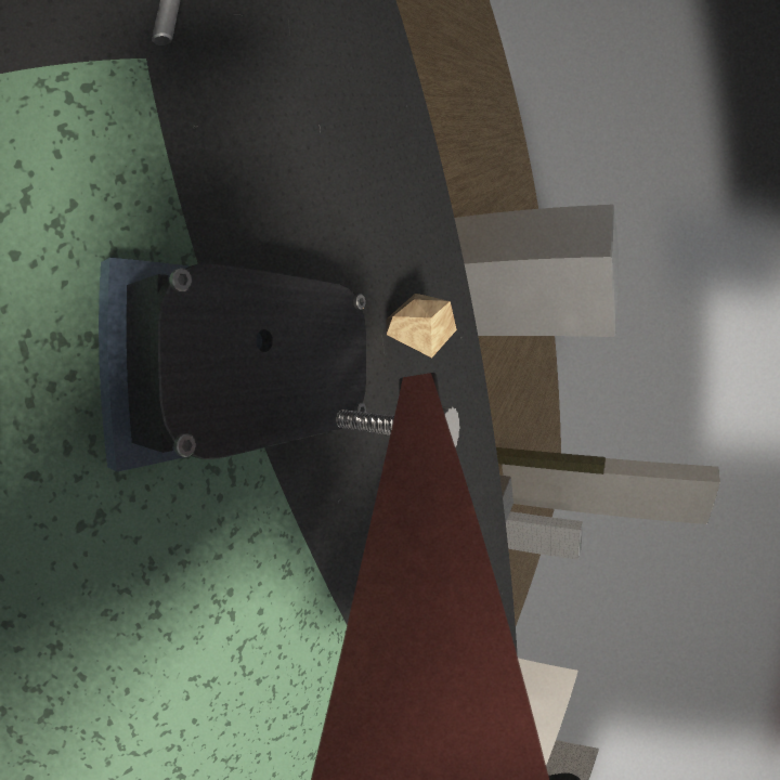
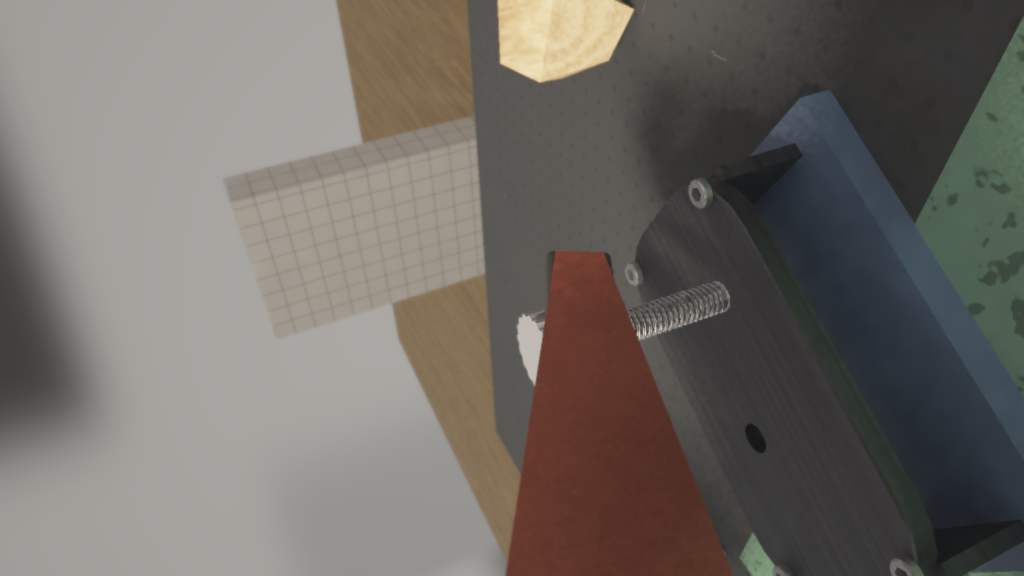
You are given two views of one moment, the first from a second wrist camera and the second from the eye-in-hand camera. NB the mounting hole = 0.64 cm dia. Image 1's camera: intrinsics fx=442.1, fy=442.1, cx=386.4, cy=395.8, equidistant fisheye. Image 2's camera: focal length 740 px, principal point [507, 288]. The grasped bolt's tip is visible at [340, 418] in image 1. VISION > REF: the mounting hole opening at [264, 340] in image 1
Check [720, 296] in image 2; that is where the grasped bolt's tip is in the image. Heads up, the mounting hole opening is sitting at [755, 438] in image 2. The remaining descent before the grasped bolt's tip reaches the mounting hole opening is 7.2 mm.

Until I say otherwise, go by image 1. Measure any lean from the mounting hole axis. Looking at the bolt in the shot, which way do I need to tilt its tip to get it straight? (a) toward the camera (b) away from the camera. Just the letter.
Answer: b
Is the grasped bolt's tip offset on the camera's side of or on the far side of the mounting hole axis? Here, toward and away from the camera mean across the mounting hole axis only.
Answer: Far side
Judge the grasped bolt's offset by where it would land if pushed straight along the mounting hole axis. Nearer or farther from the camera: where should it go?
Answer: nearer
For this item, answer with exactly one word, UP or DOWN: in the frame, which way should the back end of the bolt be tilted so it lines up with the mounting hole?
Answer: UP
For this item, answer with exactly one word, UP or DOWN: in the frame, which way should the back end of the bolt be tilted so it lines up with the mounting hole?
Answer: UP
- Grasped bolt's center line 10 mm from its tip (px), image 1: [367, 422]
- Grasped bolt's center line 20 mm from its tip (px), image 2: [624, 327]
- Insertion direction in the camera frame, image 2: [0.91, -0.30, 0.29]
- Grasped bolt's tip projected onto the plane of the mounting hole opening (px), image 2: [753, 284]
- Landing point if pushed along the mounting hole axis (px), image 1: [323, 416]
